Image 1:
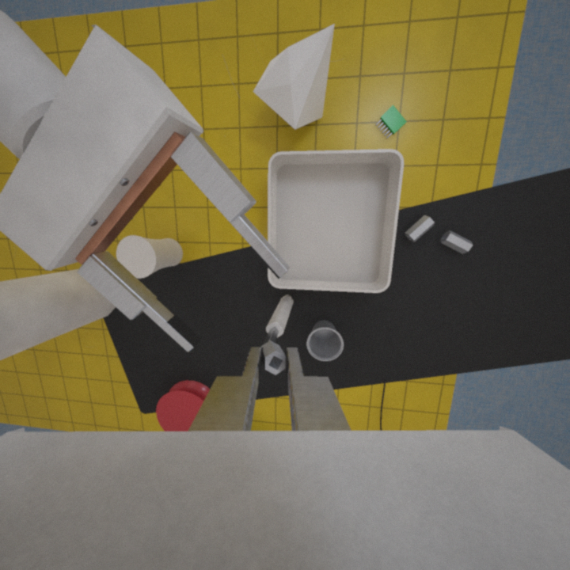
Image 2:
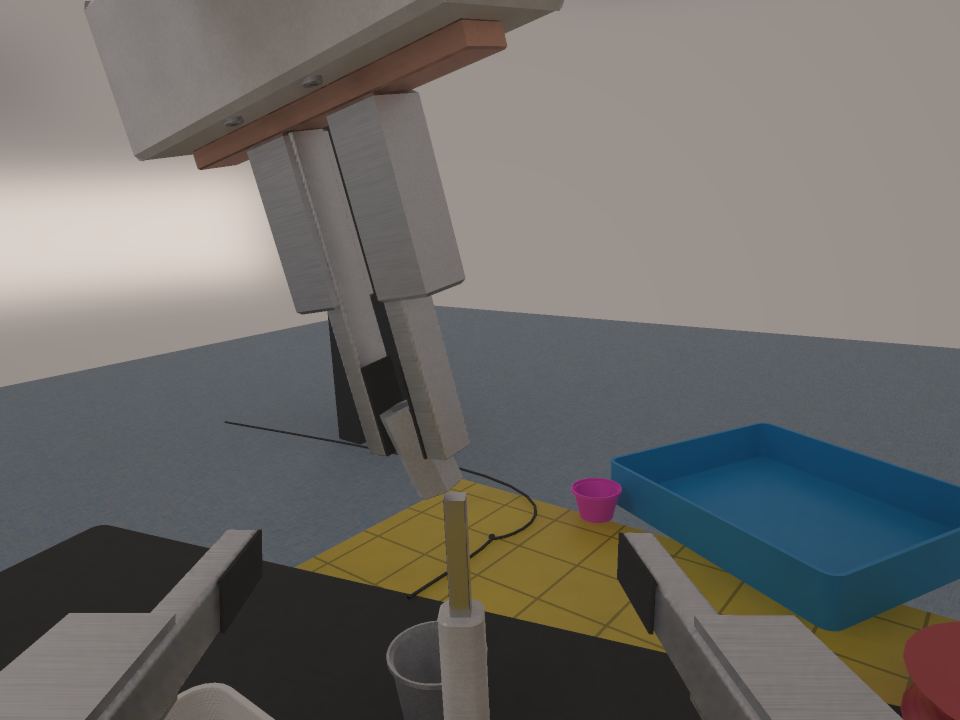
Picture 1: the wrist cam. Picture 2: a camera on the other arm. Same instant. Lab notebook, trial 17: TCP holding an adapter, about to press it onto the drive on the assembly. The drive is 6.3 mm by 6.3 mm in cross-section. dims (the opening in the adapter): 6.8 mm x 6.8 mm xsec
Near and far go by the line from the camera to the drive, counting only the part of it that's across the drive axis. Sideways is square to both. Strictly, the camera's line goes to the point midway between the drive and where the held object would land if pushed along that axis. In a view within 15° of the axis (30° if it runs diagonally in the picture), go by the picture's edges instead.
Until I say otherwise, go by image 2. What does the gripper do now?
Swing the adapter's rear end 21° right and 4° toward the camera, pivoting on its leading end. Twist it 26° clockwise, as seen from its rear end. Shift the adapter 4.0 mm right and 1.3 mm toward the camera. Then slide it straight on.
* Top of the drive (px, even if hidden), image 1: (265, 350)
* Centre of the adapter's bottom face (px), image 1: (270, 350)
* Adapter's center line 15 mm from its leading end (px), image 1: (273, 357)
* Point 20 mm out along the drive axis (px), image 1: (259, 365)
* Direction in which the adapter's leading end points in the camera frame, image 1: [-0.19, -0.01, 0.98]
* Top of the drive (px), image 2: (454, 496)
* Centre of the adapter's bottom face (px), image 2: (440, 486)
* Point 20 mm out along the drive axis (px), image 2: (451, 431)
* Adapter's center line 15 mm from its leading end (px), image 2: (419, 441)
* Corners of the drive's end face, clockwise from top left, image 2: (445, 492), (466, 491), (464, 501), (442, 501)
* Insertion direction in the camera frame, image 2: [0.05, 0.97, 0.22]
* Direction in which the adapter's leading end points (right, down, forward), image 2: [0.41, 0.90, 0.17]
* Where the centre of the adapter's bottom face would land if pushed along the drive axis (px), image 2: (441, 495)
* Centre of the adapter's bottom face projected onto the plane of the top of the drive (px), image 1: (270, 348)
